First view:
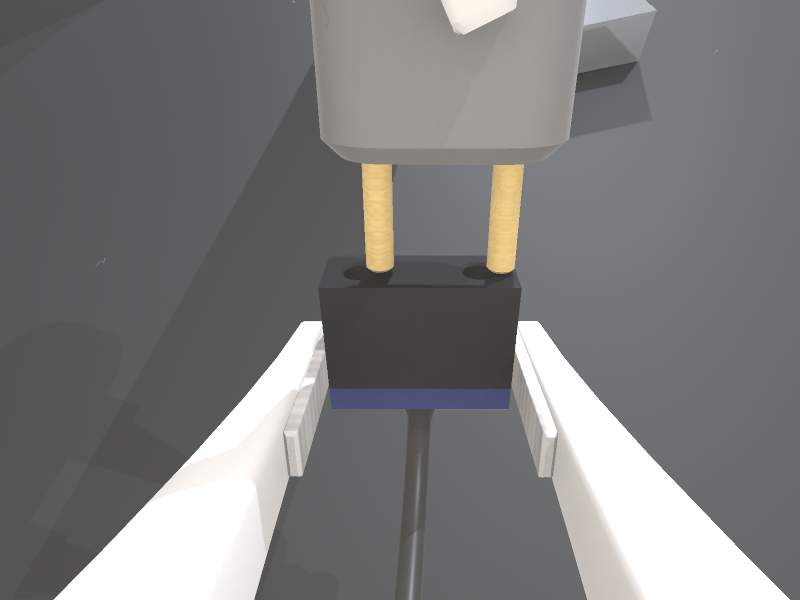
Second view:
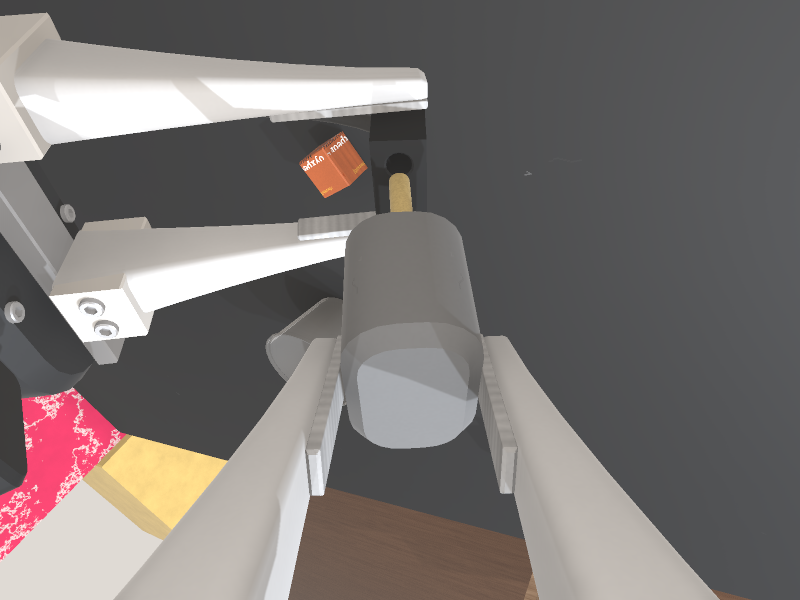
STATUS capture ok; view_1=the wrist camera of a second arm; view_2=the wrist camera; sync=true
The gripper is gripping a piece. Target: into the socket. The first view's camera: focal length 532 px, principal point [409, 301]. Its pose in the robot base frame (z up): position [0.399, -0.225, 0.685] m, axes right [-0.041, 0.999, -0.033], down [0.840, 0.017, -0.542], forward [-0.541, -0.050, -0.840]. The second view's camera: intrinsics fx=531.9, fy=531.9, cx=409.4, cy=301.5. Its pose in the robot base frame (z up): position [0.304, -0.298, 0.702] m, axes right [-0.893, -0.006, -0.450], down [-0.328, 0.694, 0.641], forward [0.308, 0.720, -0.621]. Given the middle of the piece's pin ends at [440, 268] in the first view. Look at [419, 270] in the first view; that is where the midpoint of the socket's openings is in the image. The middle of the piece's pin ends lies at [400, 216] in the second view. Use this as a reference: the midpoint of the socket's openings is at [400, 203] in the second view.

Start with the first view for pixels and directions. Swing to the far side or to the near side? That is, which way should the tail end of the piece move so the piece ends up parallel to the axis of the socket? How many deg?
near side, 3°

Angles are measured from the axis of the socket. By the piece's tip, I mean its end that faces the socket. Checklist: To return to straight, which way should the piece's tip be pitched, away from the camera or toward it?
The tip should be pitched 3° away from the camera.
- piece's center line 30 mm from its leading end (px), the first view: [444, 61]
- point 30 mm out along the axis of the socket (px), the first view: [419, 66]
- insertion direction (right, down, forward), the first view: [0.01, 0.87, 0.50]
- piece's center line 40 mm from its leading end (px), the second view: [410, 358]
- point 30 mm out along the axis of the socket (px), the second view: [400, 301]
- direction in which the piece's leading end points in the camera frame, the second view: [-0.06, -0.72, 0.69]
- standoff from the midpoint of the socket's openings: 0.5 mm
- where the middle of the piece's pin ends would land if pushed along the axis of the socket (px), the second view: [400, 215]
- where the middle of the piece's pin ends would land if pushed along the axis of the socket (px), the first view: [439, 271]

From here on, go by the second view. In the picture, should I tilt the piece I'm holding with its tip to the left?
No
